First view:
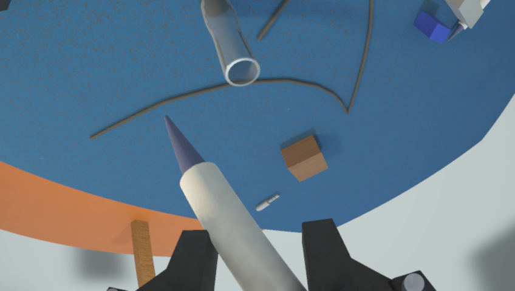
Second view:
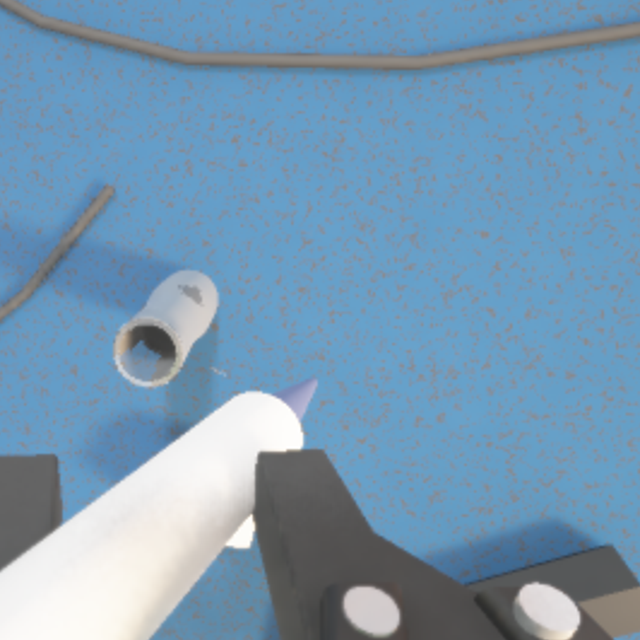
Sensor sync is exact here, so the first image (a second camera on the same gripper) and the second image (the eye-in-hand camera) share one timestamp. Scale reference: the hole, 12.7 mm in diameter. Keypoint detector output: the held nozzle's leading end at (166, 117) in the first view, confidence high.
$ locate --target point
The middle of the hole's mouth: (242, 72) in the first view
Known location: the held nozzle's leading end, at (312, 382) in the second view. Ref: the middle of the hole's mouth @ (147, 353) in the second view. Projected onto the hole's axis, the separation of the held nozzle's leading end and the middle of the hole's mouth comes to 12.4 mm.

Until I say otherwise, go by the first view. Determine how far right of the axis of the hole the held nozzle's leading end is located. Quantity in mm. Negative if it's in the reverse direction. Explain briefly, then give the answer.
Tip at (166, 117), hole at (242, 72)
Gap along the axis ≈ 12.4 mm
Pushed straight in, it lands at (165, 95)
Its miss has a component of 81.3 px left
Scale that way ≈ 2.44 px/mm
Offset = 81.3 / 2.44 = 33.3 mm
So: -33.3

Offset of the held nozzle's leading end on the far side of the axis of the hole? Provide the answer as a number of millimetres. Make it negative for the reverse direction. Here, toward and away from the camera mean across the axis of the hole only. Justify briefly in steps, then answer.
The first view: tip at (166, 117), hole at (242, 72)
The second view: tip at (312, 382), hole at (147, 353)
Let g be the gap along the axis, d the offset away from the first view's camera, and s the offset to the right in the first view
s ≈ -33.4 mm
In the first view it looks 3.8 mm out along the axis: 0.65 g + 0.74 d + 0.2 s = 3.8
In the second view it looks -14.5 mm out along the axis: 0.28 g - 0.84 d + 0.46 s = -14.5
Solving: g = 12.5 mm, d = 3.2 mm
So: 3.2

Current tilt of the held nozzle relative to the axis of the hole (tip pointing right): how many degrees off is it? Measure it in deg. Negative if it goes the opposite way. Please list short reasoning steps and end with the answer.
Tip at (166, 117)
50 mm back along its center line: (231, 229)
If it were straight, that would be at (181, 251)
The difference has a component of 55.3 px right
At about 3.63 px/mm, that's 55.3 / 3.63 = 15.2 mm
Its rear end leans asin(15.2 / 50) = 18° that way, so its tip points left
So: -18

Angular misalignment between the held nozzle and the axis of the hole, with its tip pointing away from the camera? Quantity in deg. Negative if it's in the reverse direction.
3

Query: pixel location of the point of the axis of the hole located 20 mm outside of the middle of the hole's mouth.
(256, 106)

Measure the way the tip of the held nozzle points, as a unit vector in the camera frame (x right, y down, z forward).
[-0.56, -0.66, 0.50]

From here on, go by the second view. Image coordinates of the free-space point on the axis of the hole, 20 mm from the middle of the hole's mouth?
(128, 377)

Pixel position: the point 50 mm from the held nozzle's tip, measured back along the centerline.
(207, 482)

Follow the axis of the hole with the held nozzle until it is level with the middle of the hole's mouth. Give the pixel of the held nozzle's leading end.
(308, 366)

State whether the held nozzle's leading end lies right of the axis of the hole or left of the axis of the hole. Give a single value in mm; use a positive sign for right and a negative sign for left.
33.5

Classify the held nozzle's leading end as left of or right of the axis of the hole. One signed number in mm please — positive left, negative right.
-33.5
